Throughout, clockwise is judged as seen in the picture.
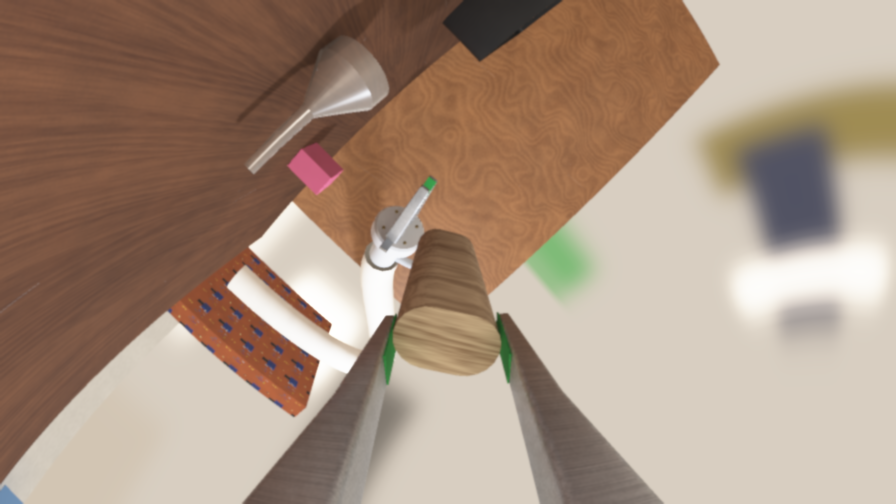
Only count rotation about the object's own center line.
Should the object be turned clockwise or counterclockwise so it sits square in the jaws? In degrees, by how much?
15 deg counterclockwise
